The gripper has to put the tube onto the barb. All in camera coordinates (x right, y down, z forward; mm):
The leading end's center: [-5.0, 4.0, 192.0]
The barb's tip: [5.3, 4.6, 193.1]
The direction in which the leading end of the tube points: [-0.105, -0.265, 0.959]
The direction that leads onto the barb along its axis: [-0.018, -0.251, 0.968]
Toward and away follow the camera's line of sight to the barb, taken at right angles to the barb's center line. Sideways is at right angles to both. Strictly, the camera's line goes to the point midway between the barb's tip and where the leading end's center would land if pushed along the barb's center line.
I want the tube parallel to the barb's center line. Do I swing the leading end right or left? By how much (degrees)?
5 deg right
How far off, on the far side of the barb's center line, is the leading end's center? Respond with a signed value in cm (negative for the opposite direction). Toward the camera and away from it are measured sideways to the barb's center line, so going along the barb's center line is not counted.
-0.15
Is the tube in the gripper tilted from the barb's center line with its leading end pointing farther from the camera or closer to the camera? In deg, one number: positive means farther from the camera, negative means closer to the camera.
-1
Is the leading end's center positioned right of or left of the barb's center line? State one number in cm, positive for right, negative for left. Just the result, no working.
-1.02
